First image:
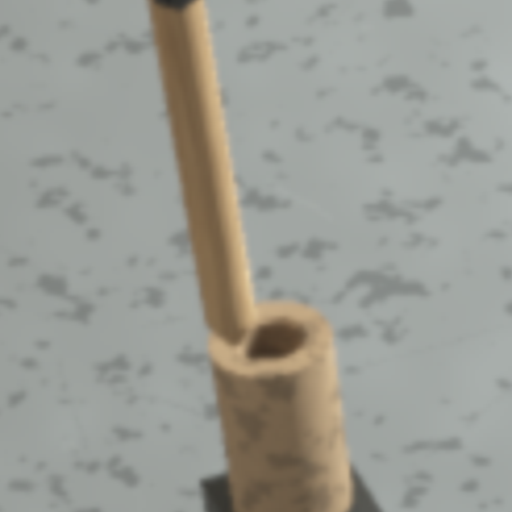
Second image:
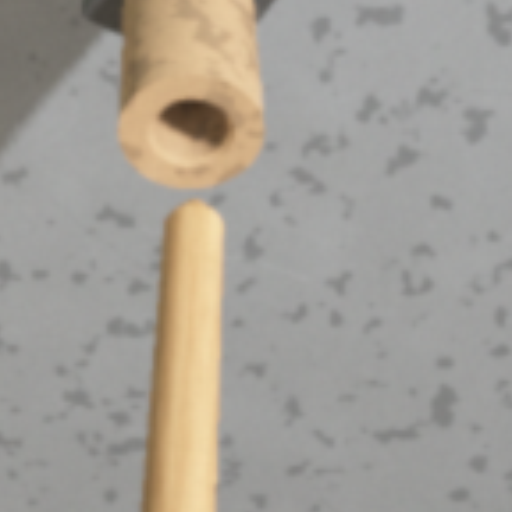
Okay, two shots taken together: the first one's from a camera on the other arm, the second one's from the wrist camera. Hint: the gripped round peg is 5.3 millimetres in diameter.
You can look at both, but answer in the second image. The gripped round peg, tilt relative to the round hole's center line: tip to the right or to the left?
Right
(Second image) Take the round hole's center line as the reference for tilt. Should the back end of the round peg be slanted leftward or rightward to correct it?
It should be slanted rightward.
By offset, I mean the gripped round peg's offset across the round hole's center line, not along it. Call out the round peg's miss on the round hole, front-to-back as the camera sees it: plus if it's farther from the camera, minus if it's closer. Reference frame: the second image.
+6 mm
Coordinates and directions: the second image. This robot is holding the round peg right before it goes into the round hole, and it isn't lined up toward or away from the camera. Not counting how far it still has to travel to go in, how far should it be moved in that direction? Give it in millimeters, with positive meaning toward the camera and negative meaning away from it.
+6 mm
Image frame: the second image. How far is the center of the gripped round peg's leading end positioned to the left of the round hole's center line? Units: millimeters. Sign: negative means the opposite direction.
0
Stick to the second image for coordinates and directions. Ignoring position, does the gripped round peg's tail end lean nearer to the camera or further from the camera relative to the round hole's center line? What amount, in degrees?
Nearer, 2°
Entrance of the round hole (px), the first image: (270, 338)
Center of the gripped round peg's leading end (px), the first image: (234, 343)
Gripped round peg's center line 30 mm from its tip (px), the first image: (190, 88)
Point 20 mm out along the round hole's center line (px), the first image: (247, 180)
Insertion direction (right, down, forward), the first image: [0.02, 0.73, 0.68]
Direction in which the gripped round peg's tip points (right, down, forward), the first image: [0.05, 0.77, 0.64]
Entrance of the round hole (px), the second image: (191, 133)
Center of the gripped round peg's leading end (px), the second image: (194, 203)
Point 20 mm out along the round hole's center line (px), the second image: (194, 294)
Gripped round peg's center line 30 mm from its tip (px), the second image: (180, 471)
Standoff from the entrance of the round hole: 3 mm
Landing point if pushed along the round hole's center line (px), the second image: (194, 181)
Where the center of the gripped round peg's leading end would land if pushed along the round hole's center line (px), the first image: (238, 367)
